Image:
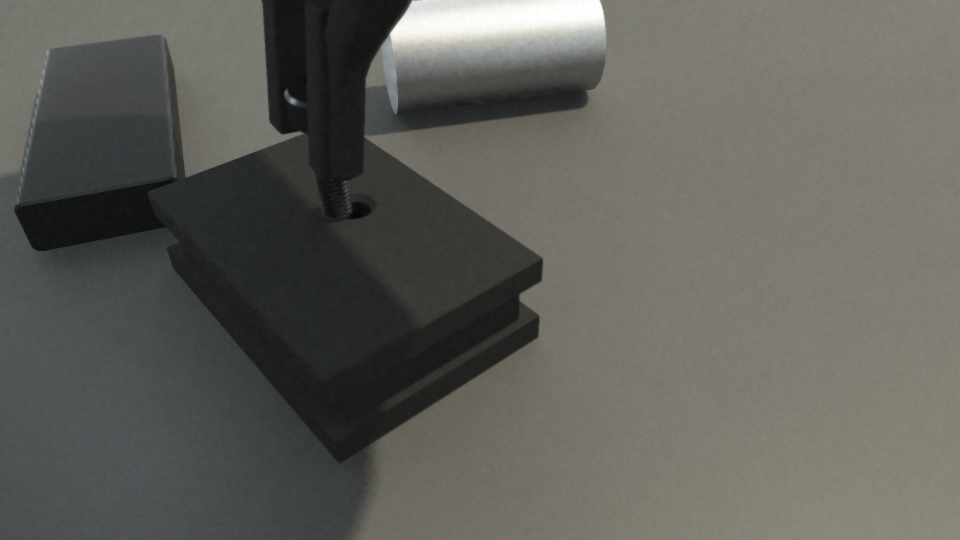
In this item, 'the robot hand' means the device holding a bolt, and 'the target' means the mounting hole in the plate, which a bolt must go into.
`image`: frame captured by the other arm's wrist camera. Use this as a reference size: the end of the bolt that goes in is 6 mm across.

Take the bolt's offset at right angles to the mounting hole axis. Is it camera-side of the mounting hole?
Yes.
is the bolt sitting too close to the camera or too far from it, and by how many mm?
too close to the camera, 2 mm
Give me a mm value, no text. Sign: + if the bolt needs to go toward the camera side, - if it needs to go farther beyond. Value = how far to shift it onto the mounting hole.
-2
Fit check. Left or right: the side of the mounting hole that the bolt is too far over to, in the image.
Left
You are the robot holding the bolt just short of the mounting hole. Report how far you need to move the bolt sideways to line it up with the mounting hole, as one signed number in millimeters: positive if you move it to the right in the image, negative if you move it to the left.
+3 mm
